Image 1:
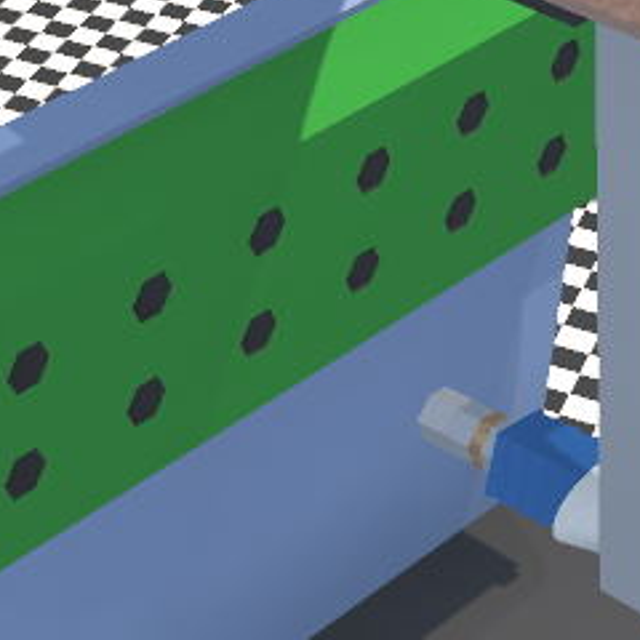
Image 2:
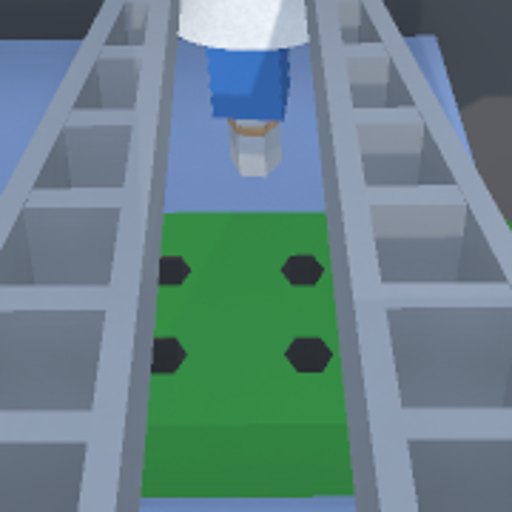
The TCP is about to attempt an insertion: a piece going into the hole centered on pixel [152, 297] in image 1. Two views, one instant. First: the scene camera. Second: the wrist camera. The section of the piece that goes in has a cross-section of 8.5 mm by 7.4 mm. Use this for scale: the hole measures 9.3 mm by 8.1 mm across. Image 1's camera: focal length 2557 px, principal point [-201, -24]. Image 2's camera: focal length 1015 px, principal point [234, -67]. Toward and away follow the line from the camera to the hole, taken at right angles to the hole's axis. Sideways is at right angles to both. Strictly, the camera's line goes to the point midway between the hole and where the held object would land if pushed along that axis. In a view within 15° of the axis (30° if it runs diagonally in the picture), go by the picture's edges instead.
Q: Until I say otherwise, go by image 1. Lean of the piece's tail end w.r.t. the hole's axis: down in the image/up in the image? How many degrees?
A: 3° up
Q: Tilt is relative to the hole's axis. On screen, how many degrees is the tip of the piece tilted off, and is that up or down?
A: 3°, down
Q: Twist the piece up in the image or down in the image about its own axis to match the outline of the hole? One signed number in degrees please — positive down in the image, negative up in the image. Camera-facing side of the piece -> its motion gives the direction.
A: 9
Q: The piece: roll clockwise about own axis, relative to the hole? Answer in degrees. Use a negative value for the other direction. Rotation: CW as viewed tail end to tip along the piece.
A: 9
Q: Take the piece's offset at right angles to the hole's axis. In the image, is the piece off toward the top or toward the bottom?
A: Top
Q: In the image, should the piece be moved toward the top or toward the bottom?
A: Bottom
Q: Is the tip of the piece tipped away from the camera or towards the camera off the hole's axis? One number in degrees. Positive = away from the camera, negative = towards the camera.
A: -1
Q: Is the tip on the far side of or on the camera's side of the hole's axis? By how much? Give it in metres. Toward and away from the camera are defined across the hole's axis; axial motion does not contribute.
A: 0.0072 m to the far side
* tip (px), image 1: [432, 411]
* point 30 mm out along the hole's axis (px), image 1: [299, 385]
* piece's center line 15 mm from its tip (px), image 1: [521, 456]
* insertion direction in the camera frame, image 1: [-0.65, -0.36, 0.68]
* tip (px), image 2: [256, 161]
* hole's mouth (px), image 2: [308, 354]
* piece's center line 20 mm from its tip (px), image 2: [249, 65]
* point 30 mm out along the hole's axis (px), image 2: [312, 237]
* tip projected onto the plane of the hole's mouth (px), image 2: [256, 354]
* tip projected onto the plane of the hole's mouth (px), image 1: [194, 273]
